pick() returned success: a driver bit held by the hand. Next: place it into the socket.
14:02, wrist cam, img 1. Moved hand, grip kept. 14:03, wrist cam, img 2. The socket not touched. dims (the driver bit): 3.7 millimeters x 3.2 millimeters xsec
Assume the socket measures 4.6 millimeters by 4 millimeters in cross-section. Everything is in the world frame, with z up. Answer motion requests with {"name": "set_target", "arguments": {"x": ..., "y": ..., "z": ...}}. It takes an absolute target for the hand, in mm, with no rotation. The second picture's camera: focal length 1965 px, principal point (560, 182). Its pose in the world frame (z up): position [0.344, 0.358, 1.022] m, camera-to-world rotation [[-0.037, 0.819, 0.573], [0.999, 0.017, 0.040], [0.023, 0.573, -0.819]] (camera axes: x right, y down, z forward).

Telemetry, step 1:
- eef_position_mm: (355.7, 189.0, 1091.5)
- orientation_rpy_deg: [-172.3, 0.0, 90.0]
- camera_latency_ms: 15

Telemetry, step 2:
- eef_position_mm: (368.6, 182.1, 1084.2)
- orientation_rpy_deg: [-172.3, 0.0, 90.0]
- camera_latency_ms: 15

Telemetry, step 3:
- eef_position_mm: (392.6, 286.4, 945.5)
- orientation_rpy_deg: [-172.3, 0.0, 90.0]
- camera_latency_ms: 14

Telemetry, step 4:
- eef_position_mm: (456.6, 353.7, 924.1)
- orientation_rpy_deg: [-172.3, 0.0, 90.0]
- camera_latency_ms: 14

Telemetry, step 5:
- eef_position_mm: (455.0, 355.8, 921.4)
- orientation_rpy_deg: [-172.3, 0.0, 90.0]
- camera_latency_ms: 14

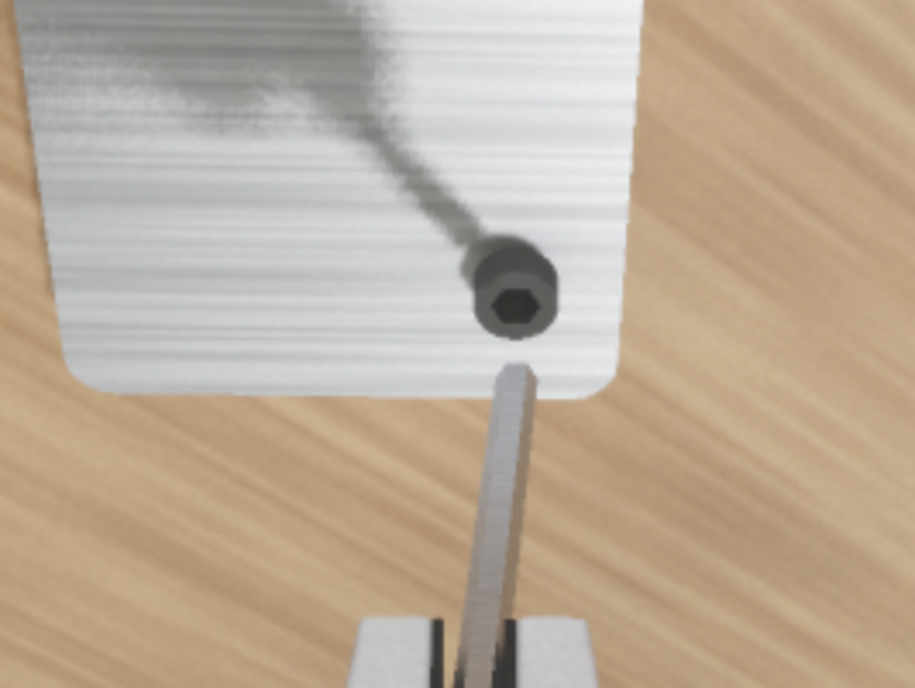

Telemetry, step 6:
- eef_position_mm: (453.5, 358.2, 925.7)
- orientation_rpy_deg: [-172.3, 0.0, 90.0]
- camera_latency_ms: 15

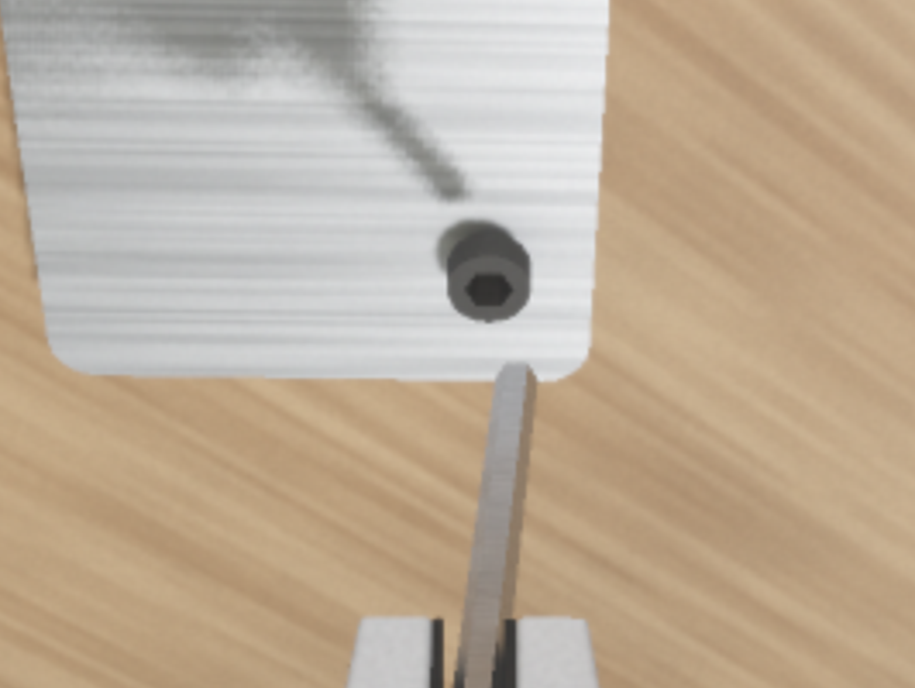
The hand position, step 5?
(455.0, 355.8, 921.4)
